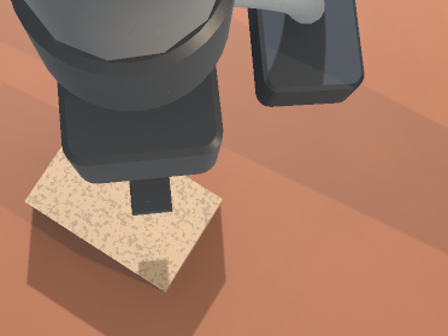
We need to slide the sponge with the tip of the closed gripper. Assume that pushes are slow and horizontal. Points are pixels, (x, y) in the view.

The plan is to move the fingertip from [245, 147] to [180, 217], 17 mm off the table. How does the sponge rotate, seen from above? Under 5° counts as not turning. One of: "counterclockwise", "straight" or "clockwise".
clockwise
